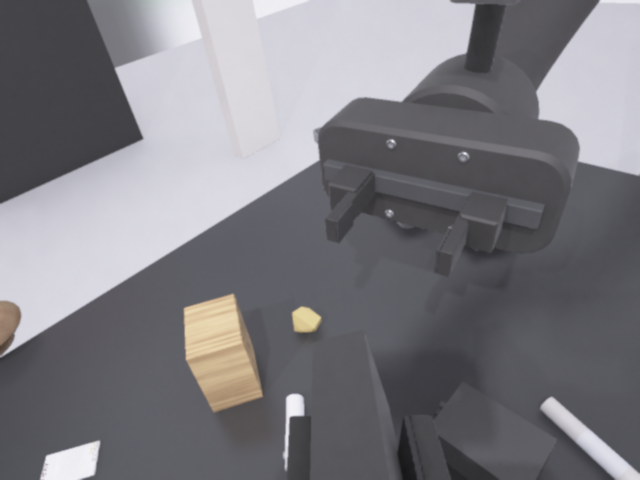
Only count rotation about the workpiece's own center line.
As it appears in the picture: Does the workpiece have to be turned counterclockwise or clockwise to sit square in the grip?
Clockwise
